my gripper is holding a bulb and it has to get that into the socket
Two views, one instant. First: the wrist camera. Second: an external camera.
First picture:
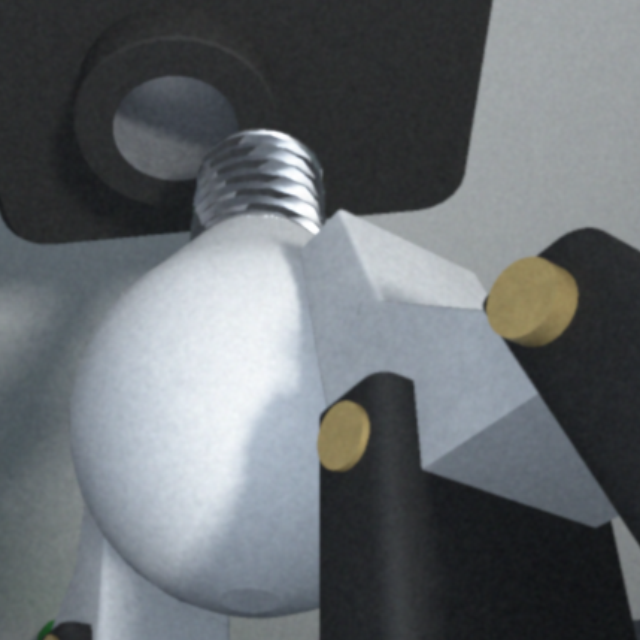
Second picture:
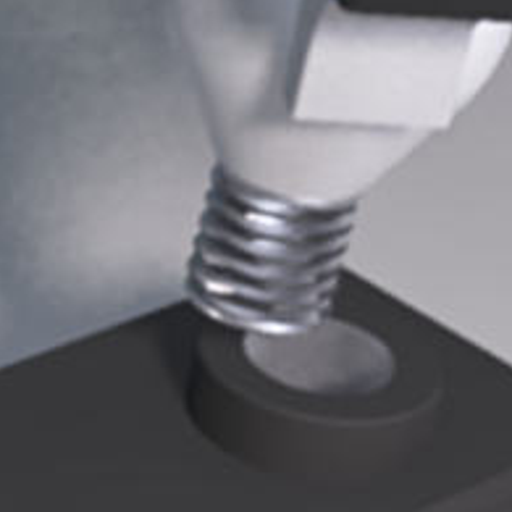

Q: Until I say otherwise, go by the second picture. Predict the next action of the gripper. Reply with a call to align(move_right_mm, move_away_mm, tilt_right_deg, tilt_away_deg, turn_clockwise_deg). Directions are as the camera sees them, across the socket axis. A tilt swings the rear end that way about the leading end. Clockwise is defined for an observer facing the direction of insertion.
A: align(8.4, 7.5, -3, -3, 0)

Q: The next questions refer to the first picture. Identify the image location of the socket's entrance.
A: (175, 131)

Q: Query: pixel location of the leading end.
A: (259, 177)

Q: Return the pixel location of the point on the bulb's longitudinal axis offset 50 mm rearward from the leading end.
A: (251, 523)

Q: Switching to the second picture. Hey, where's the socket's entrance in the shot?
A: (319, 354)

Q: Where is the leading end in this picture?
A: (254, 302)

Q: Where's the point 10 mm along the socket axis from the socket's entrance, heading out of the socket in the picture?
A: (337, 279)

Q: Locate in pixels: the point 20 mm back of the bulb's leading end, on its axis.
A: (297, 140)

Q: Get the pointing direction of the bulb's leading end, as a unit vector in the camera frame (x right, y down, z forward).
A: [-0.16, 0.84, 0.51]

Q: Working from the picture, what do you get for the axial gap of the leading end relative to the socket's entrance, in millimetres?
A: 9 mm

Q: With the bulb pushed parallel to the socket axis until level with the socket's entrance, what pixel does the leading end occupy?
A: (240, 371)

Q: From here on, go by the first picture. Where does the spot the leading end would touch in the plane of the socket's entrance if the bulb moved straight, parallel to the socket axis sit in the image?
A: (255, 136)
